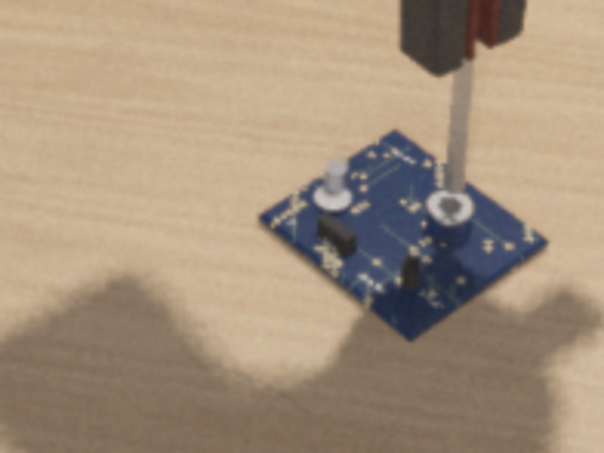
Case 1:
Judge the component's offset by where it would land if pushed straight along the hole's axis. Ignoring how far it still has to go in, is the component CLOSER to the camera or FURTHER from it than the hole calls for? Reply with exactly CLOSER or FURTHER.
CLOSER
